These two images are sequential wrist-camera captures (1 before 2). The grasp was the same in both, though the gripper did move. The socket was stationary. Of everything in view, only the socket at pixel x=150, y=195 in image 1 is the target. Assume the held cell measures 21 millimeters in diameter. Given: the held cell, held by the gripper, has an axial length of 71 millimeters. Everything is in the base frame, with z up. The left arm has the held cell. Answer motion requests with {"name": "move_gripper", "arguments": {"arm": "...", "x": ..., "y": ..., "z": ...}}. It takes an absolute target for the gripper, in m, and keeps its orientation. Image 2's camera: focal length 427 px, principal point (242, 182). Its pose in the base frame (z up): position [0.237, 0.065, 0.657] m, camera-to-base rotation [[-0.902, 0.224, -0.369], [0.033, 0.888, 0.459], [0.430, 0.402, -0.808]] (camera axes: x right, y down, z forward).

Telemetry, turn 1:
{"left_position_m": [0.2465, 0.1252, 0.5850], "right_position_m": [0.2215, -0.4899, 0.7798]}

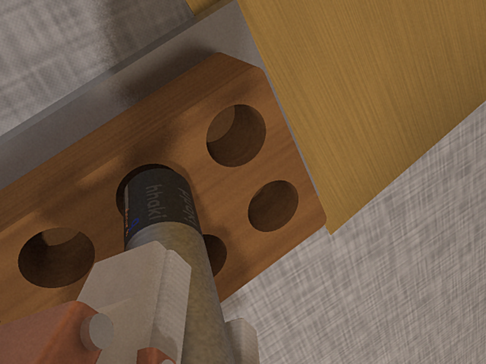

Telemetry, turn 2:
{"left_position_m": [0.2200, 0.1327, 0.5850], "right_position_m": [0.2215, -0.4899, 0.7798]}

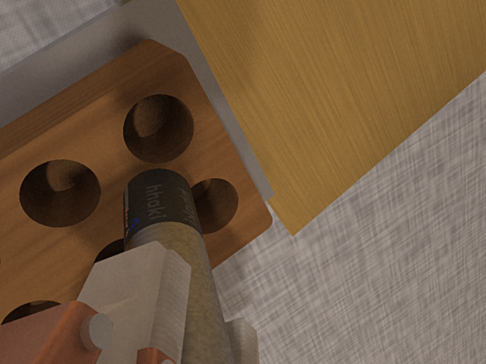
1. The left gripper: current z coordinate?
0.5850 m
